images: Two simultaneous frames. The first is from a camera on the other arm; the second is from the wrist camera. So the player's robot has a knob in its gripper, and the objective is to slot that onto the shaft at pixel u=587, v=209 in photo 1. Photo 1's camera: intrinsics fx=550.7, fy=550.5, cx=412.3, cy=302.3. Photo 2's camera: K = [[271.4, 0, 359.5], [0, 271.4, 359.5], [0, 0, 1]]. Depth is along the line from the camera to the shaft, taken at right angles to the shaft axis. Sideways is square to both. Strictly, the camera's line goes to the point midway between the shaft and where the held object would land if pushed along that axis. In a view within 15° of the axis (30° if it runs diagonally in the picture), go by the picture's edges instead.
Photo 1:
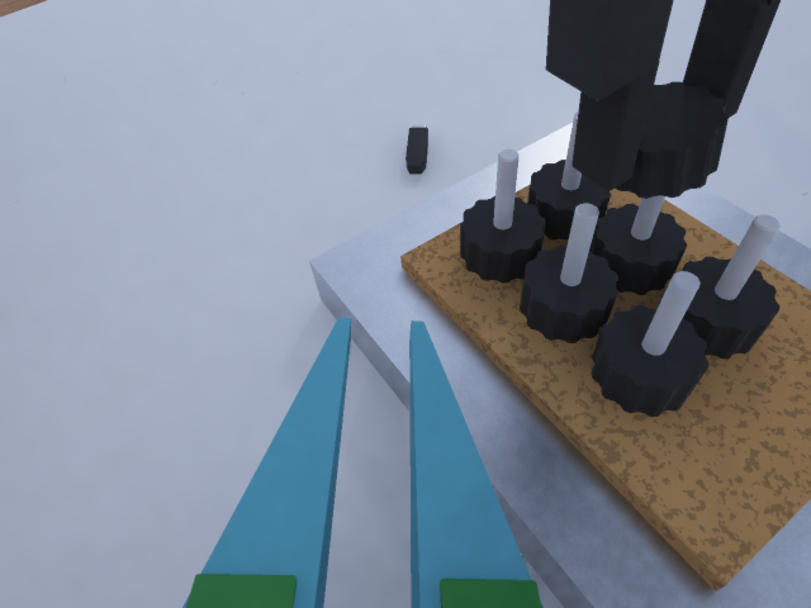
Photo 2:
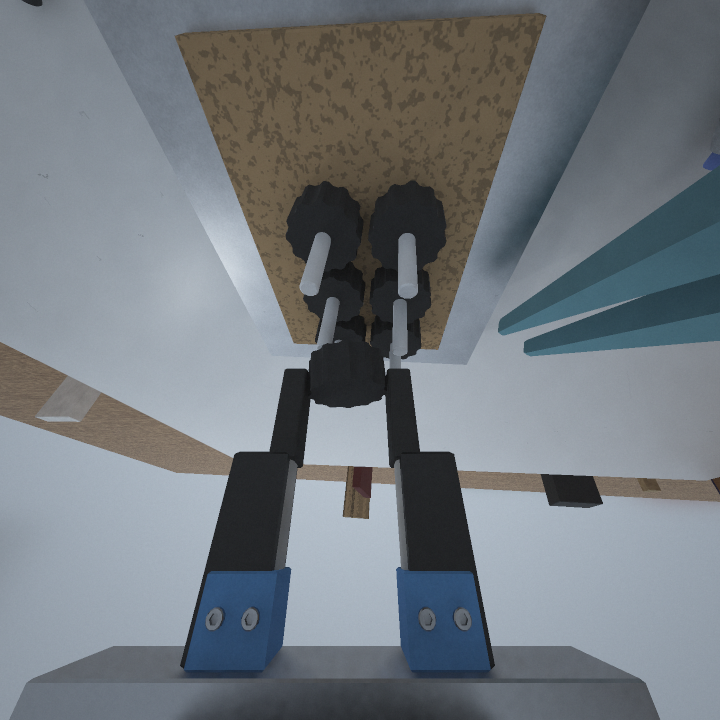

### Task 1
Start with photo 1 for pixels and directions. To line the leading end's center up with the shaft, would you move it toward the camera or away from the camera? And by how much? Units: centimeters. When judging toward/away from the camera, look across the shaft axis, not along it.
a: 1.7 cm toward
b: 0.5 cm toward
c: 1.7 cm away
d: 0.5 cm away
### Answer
a
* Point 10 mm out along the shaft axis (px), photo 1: [594, 181]
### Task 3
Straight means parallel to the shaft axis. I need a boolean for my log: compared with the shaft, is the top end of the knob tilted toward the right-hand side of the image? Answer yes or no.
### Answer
no
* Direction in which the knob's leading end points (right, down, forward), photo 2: [-0.07, -0.88, 0.48]
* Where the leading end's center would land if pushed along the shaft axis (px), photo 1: [650, 183]
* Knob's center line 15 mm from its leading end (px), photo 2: [348, 394]
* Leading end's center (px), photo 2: [346, 360]
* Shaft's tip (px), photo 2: [399, 352]
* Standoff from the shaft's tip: 0.8 cm
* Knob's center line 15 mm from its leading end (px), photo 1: [662, 115]
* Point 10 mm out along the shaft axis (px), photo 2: [399, 372]
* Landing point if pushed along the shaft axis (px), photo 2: [348, 345]
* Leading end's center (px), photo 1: [657, 161]
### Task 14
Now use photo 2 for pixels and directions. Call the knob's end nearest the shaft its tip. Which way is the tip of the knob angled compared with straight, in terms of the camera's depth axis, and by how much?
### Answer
Toward the camera, 6°
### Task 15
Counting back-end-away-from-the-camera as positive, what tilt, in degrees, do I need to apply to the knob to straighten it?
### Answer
-6 degrees
